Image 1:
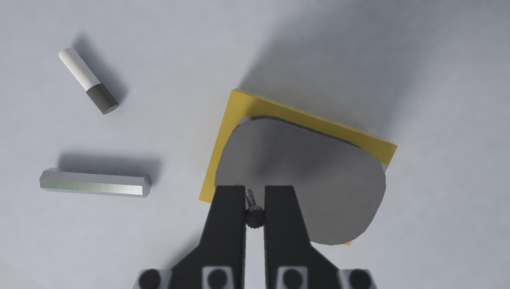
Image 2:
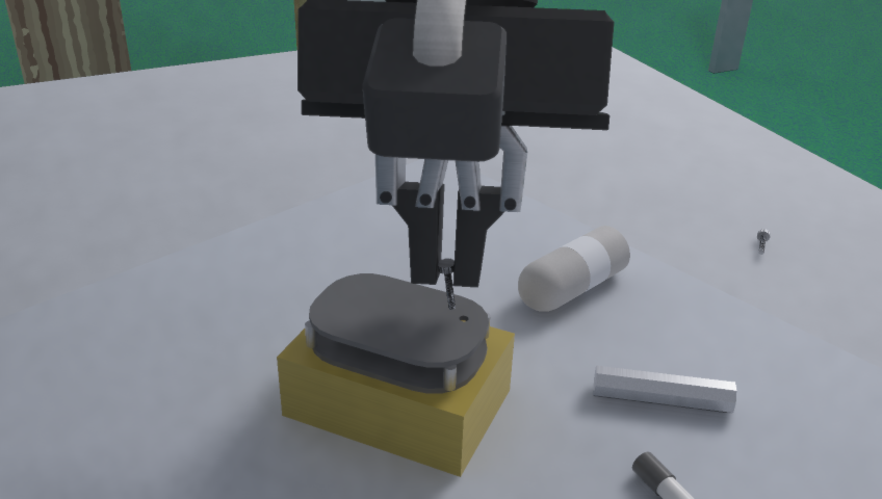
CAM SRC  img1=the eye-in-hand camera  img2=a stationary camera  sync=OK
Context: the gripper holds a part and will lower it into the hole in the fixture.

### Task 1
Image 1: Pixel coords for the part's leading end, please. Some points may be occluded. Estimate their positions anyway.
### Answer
(249, 192)
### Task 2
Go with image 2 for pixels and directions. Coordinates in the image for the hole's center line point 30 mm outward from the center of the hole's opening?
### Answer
(466, 256)
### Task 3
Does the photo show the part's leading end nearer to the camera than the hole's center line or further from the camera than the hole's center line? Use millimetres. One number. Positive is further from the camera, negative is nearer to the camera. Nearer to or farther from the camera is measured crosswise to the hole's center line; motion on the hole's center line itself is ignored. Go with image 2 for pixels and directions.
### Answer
+0.1
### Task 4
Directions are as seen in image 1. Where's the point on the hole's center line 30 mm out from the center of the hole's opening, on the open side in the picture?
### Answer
(230, 225)
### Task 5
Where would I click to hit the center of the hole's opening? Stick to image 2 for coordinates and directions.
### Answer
(463, 318)
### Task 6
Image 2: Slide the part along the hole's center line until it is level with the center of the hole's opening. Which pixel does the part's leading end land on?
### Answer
(451, 317)
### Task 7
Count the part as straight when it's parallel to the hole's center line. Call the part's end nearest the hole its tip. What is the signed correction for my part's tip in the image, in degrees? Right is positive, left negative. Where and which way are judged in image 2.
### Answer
-8.0°
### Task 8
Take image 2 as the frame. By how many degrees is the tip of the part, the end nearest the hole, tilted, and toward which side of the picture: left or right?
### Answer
8.0° to the right
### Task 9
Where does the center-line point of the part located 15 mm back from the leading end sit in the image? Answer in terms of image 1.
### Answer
(253, 209)
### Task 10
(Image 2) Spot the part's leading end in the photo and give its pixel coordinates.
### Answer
(452, 307)
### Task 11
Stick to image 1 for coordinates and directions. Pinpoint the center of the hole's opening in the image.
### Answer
(238, 187)
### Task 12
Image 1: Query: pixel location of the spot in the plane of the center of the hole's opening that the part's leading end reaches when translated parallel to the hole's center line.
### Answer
(249, 187)
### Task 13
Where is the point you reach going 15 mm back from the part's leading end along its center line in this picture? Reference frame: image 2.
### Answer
(448, 276)
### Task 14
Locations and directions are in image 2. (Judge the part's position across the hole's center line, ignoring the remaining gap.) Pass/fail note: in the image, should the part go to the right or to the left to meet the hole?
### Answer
To the right
